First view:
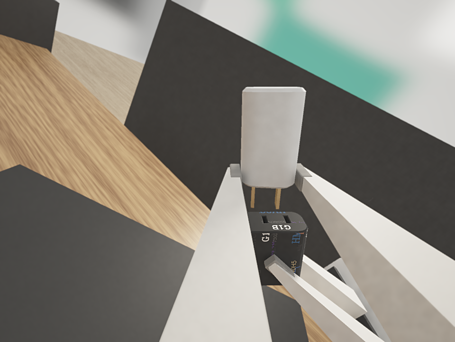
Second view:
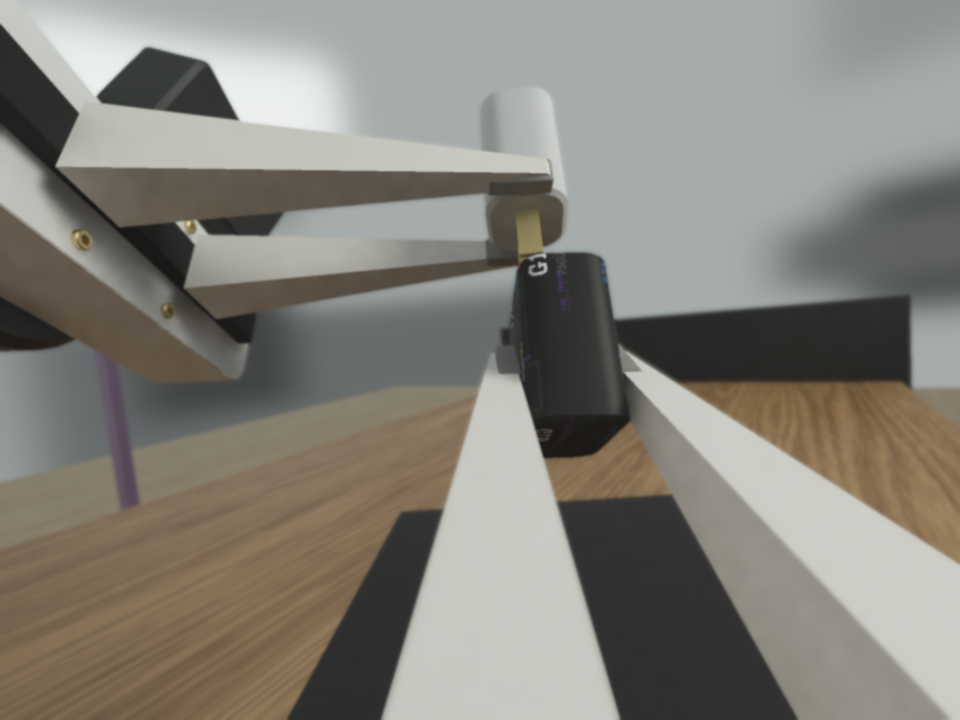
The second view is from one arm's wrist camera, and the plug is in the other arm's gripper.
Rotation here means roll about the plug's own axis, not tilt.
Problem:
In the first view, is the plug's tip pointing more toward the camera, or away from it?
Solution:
away
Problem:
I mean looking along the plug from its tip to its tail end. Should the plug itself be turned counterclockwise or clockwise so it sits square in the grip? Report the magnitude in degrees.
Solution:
6.5° clockwise
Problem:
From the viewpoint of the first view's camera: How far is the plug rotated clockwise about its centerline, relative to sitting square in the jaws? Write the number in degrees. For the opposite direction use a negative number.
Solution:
6.5
